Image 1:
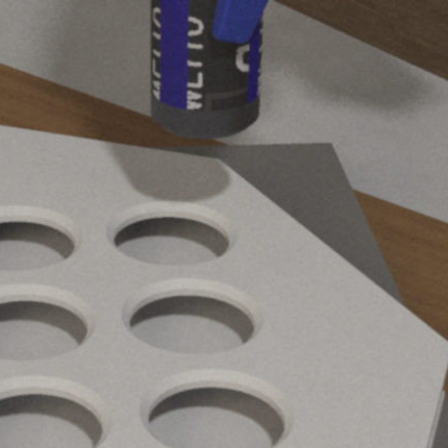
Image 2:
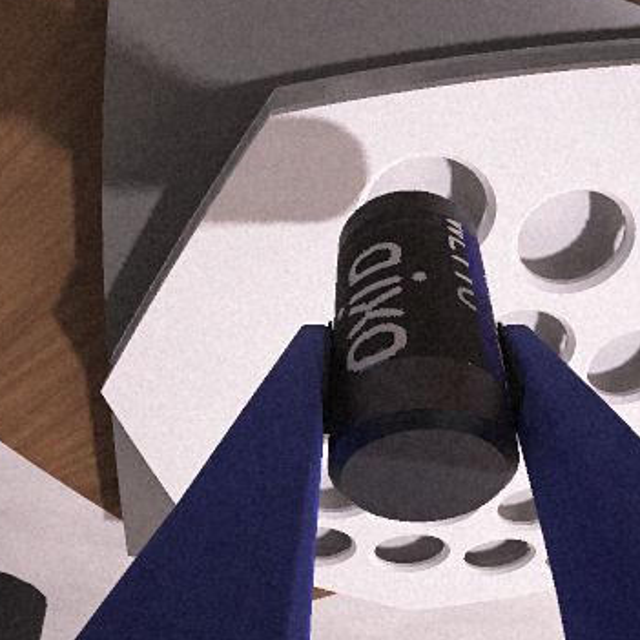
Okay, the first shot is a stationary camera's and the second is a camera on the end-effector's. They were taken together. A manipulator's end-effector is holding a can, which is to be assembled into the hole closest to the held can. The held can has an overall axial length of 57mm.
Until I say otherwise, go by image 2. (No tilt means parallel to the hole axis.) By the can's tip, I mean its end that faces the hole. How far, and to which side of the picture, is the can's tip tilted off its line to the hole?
3° to the right
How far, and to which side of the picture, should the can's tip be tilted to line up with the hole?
3° to the left
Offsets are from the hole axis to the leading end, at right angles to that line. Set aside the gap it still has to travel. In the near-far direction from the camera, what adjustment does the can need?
Move it farther from the camera.
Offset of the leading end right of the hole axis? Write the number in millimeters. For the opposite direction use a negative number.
-5
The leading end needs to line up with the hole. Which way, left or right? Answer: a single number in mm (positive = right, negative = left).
5
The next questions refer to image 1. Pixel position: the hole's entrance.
x=171, y=232
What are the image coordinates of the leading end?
x=204, y=119
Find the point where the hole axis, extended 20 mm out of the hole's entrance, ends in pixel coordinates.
x=174, y=164
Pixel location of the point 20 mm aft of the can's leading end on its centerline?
x=206, y=46
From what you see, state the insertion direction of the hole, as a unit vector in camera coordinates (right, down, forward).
[-0.02, 0.82, 0.57]
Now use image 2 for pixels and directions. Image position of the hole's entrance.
x=427, y=214
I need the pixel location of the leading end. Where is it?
x=407, y=243
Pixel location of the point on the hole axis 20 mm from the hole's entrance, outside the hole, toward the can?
x=437, y=262
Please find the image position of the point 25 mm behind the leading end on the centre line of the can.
x=414, y=327
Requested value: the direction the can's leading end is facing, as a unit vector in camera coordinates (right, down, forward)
[0.00, -0.70, 0.72]
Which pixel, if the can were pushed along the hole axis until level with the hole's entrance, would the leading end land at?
x=397, y=176
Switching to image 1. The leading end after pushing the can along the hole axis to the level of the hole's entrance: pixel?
x=199, y=213
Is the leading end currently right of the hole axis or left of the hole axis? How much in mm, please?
7 mm right
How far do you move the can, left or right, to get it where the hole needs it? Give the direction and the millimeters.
7 mm left
